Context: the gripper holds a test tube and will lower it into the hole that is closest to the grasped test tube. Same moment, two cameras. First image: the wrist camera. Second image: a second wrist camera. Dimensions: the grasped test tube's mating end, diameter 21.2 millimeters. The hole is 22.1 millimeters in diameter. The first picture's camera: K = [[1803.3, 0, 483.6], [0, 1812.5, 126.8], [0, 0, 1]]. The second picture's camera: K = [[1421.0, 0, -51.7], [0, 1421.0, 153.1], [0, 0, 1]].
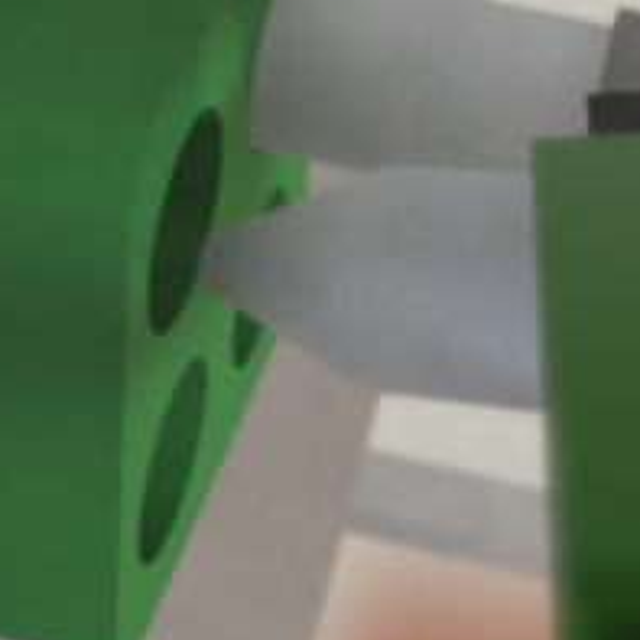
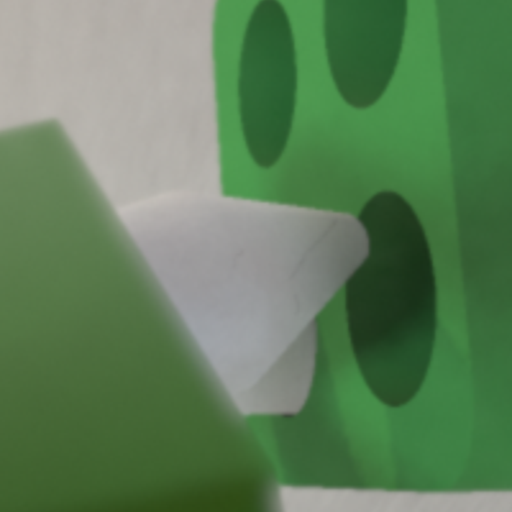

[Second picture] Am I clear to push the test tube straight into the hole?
Not yet. Swing the test tube's back end 17 deg up in the image and 15 deg away from the camera, pivoting on its tip. Move the test tube 6.2 mm down in the image and 3.9 mm towards the camera. Then guide it straight in.

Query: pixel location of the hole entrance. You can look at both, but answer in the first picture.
[187, 221]

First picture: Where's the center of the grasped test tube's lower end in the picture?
[214, 262]

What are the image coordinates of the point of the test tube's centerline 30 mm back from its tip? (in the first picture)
[493, 288]

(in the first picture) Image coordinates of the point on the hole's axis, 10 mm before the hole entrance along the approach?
[289, 244]

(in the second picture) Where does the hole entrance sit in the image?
[387, 297]

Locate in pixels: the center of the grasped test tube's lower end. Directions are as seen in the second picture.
[351, 237]

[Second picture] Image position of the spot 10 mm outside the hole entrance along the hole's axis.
[293, 298]

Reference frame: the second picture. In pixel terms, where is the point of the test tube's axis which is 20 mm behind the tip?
[195, 294]

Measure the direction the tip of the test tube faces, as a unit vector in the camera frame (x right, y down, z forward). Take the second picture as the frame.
[0.89, -0.26, 0.37]

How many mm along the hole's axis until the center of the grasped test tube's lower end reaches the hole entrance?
2.0 mm

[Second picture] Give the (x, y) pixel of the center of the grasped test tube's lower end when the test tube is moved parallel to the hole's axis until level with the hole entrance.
[370, 237]

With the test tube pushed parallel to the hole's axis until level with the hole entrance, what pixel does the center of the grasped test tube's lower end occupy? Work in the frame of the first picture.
[193, 257]

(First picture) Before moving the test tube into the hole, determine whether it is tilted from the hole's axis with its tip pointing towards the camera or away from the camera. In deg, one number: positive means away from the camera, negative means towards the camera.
21
